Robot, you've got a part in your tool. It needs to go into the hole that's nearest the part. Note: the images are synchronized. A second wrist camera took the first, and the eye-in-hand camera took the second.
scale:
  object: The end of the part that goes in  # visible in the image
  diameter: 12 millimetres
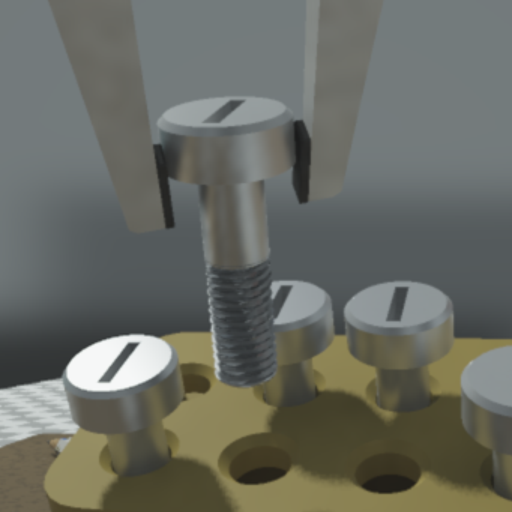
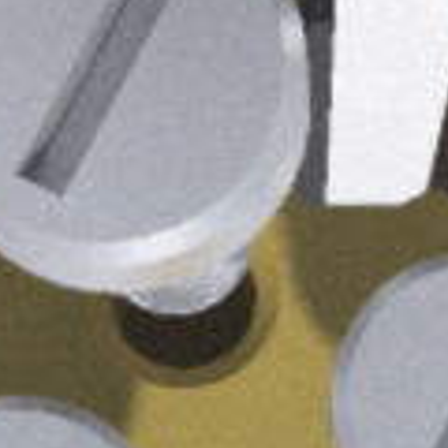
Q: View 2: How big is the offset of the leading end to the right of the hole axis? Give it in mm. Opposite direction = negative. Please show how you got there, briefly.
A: Leading end at [175, 240], hole at [182, 291]
Gap along the axis ≈ 20.3 mm
Pushed straight in, it lands at [181, 287]
Its miss has a component of 1.6 px to the left
Scale that way ≈ 11.78 px/mm
Offset = 1.6 / 11.78 = 0.1 mm
So: -0.1

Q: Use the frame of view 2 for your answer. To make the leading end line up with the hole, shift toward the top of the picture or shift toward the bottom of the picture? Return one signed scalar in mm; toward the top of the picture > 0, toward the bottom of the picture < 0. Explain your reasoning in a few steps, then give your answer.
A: Leading end at [175, 240], hole at [182, 291]
Gap along the axis ≈ 20.3 mm
Pushed straight in, it lands at [181, 287]
Its miss has a component of 4.1 px toward the top of the picture
Scale that way ≈ 11.58 px/mm
Offset = 4.1 / 11.58 = 0.4 mm
So: -0.4

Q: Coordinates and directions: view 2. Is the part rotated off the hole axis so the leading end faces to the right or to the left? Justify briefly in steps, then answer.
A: Leading end at [175, 240]
50 mm back along its center line: [105, 68]
If it were straight, that would be at [156, 67]
The difference has a component of 51.7 px to the left
At about 17.76 px/mm, that's 51.7 / 17.76 = 2.9 mm
Its tail end leans asin(2.9 / 50) = 3° that way, so its leading end points to the right
So: right
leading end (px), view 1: [246, 372]
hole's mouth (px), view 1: [259, 457]
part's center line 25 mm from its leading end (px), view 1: [236, 252]
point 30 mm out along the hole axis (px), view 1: [239, 327]
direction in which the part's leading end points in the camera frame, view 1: [0.04, 0.91, 0.41]
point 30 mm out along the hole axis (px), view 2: [174, 219]
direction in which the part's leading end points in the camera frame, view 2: [0.01, 0.16, 0.99]
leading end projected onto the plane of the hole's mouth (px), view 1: [260, 458]
